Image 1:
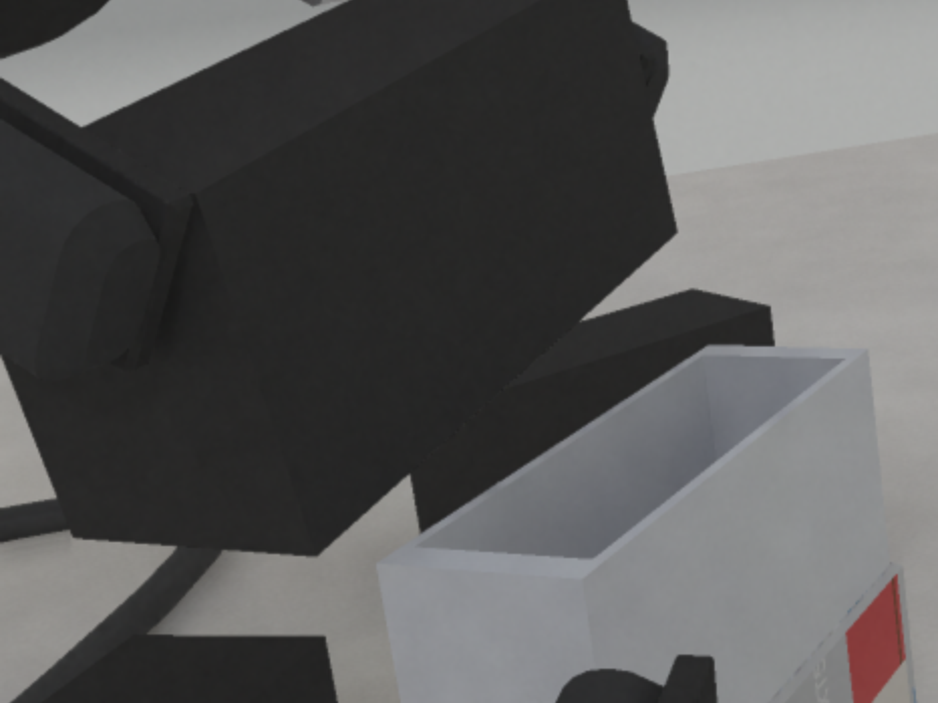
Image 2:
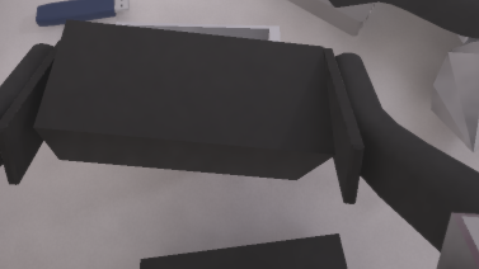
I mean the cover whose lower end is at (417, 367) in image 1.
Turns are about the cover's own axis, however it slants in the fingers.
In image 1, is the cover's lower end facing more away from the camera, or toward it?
Away
